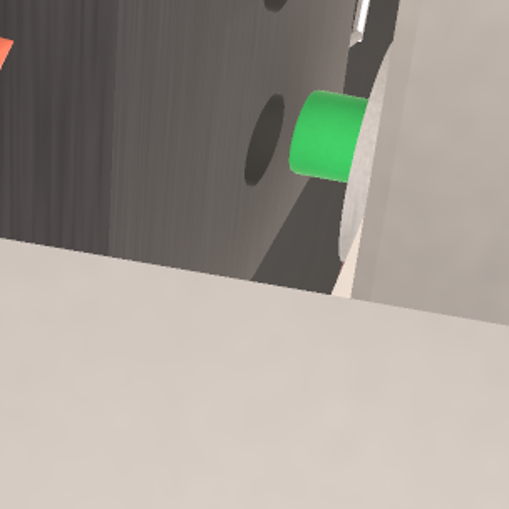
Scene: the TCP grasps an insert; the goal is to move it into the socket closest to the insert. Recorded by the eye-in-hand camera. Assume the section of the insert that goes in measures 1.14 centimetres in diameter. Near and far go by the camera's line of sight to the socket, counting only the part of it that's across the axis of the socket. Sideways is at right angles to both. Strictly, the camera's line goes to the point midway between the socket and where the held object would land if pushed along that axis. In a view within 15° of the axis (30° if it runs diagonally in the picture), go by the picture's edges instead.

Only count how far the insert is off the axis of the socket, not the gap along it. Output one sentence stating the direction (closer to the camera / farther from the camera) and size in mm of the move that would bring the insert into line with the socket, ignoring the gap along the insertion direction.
Move it 3 mm closer to the camera.
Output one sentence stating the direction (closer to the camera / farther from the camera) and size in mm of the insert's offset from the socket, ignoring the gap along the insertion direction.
The insert is 3 mm farther from the camera.
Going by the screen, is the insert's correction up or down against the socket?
The correction is down on the screen.
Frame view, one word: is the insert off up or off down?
up
